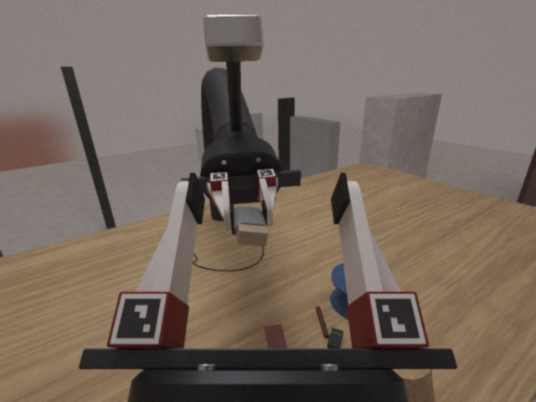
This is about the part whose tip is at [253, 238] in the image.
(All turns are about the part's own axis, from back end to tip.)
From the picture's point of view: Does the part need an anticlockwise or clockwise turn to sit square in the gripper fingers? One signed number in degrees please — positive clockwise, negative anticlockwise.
-11
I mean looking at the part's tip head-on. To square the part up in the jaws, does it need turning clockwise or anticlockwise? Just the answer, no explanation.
Anticlockwise
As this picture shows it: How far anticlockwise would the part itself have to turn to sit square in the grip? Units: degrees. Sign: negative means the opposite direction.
11
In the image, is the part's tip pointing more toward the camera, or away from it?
Toward
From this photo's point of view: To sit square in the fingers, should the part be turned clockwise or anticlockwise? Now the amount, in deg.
11° anticlockwise
